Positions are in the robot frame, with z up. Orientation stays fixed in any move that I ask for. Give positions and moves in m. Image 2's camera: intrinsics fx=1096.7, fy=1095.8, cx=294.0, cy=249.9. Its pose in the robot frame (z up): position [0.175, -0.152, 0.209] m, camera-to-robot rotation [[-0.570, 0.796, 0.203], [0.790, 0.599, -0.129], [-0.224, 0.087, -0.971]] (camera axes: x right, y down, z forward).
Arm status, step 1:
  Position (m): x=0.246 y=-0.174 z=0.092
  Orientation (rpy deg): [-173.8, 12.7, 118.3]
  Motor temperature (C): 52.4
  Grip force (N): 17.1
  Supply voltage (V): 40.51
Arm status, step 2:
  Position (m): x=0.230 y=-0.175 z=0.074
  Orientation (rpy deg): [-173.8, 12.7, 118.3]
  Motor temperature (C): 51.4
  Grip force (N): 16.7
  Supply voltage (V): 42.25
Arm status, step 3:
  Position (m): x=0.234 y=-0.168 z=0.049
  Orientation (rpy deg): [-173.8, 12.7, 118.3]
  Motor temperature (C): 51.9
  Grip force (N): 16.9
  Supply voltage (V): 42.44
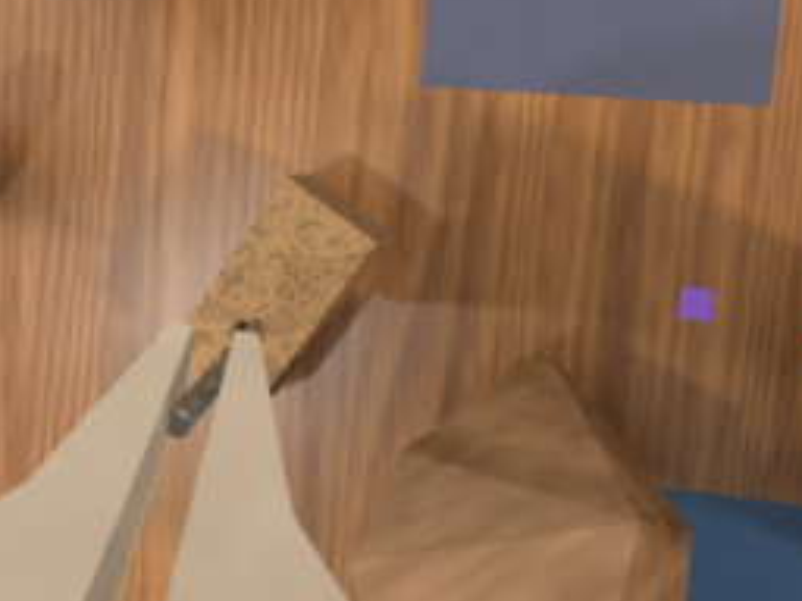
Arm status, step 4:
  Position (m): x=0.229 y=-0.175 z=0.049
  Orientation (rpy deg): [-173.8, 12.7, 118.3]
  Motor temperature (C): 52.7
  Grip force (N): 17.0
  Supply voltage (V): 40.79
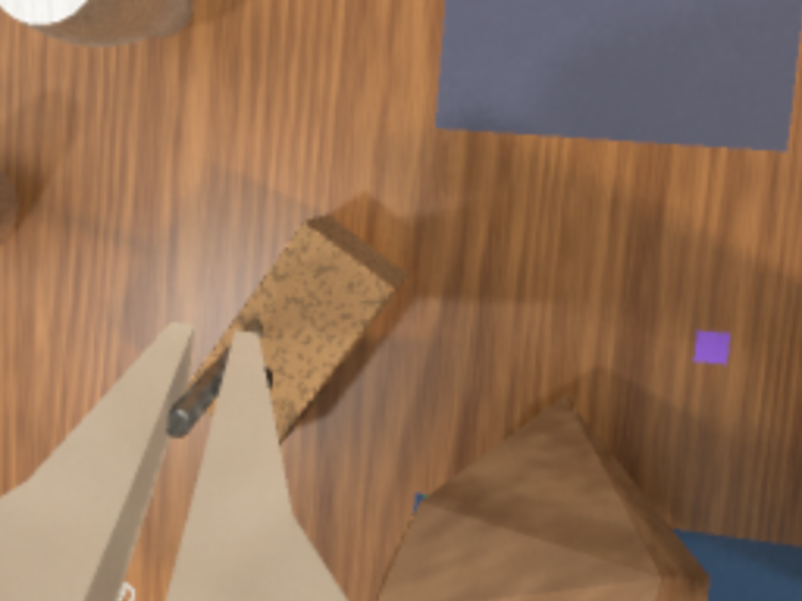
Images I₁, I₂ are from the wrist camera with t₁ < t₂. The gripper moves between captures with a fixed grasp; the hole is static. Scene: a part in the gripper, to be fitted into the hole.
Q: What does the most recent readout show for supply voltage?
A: 40.79 V

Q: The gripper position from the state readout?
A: x=0.229 y=-0.175 z=0.049

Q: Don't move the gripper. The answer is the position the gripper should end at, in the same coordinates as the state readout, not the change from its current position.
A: x=0.229 y=-0.175 z=0.049
